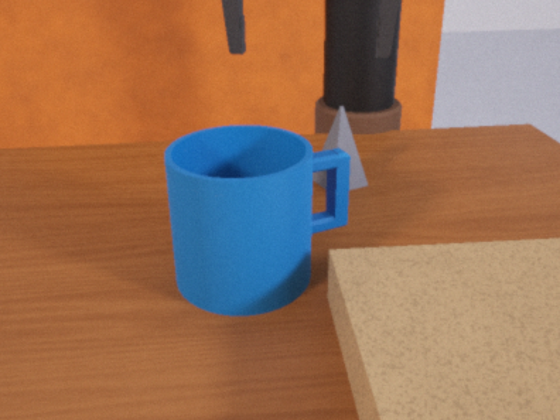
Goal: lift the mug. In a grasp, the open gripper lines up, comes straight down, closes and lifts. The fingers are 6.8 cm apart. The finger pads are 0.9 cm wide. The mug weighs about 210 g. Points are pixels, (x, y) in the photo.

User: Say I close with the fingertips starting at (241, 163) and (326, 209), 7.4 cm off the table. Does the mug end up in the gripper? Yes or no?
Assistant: Yes
